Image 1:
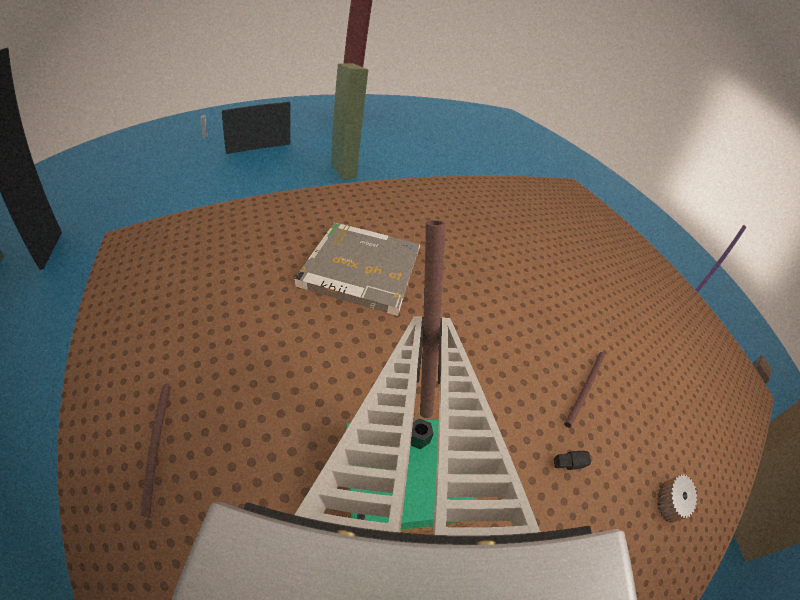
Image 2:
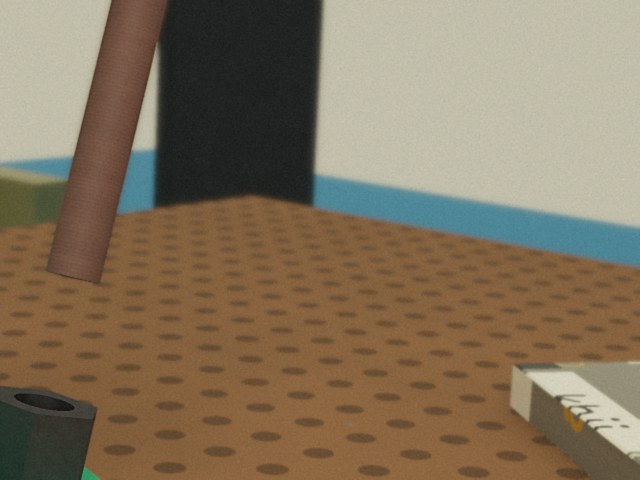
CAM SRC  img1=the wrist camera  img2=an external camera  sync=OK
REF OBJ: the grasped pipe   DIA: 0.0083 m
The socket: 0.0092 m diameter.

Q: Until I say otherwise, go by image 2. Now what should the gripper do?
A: Swing the grasped pipe's rear end 8° closer to the camera, pivoting on its tip. Then guide it straight in.
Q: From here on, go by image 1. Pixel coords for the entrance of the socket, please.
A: [421, 429]
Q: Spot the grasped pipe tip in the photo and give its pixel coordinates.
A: [426, 413]
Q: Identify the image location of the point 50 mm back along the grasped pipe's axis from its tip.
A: [430, 353]
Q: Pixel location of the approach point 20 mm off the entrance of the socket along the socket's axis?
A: [426, 412]
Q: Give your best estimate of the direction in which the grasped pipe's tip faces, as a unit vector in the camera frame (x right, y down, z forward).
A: [0.02, 0.85, 0.53]
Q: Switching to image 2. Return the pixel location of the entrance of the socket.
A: [44, 402]
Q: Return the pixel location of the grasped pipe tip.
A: [72, 277]
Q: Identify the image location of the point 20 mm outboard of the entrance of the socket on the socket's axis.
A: [73, 272]
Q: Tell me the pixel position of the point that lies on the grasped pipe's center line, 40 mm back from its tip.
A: [134, 20]
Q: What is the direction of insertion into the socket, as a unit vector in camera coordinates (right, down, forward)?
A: [-0.23, 0.97, 0.06]
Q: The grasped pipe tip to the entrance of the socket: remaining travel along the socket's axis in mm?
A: 19.2 mm
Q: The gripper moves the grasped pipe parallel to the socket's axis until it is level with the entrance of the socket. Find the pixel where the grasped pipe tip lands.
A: [44, 401]
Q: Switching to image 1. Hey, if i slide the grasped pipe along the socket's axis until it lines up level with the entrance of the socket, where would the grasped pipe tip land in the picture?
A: [421, 429]
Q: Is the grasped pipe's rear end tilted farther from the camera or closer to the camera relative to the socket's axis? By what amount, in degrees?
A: farther, 1°
